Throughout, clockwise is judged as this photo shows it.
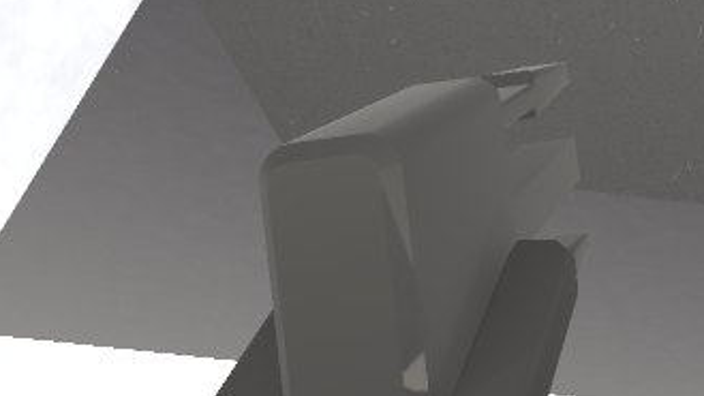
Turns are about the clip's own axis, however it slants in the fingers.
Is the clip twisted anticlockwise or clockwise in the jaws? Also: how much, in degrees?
Anticlockwise, 8°
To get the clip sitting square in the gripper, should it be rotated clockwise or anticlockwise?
Clockwise
